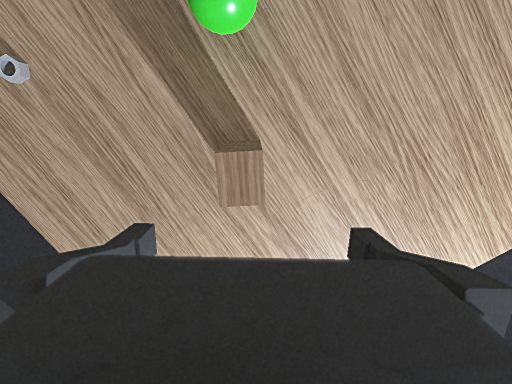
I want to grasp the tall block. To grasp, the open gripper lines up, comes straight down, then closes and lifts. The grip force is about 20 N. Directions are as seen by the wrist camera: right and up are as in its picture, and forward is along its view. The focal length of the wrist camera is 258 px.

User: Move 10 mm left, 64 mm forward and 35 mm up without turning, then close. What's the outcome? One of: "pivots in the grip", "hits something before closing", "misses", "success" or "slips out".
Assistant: success
